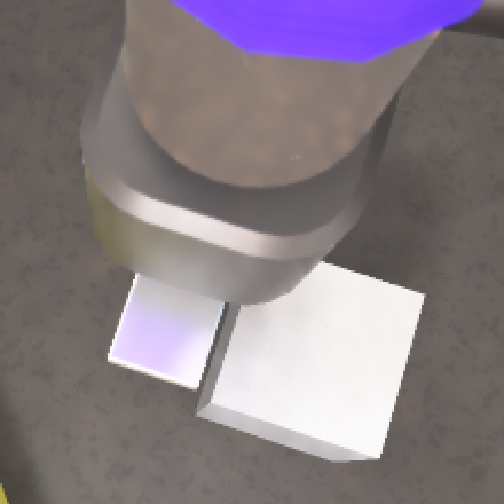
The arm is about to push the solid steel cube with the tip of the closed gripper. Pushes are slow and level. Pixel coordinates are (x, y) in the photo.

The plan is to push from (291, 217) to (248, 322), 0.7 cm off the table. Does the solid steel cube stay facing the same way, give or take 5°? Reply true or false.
false

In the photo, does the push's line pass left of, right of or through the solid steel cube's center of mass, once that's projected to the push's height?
Left of it

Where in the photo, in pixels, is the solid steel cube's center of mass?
(300, 359)
